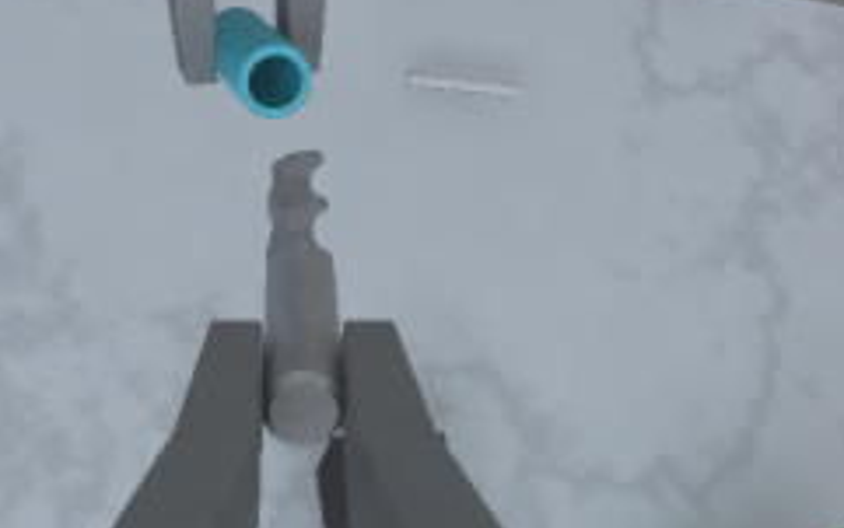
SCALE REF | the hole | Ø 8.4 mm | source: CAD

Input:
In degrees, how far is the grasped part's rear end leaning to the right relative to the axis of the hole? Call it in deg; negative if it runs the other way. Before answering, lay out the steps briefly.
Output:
Leading end at (297, 163)
50 mm back along its center line: (301, 304)
If it were straight, that would be at (408, 299)
The difference has a component of 104.3 px to the left
At about 9.2 px/mm, that's 104.3 / 9.2 = 11.3 mm
Its rear end leans asin(11.3 / 50) = 13° that way, so its leading end points to the right
Answer: -13
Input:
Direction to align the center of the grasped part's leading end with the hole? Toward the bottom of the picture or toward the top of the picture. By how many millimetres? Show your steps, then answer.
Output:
Leading end at (297, 163), hole at (275, 81)
Gap along the axis ≈ 23.3 mm
Pushed straight in, it lands at (261, 119)
Its miss has a component of 37.4 px toward the bottom of the picture
Scale that way ≈ 6.43 px/mm
Offset = 37.4 / 6.43 = 5.8 mm
Answer: 5.8 mm up
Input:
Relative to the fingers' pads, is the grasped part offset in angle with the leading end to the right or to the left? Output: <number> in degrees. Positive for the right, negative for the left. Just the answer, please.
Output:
0
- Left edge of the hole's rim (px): (247, 83)
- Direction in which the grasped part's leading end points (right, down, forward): [0.03, -0.42, 0.91]
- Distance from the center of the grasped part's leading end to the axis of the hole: 6.2 mm
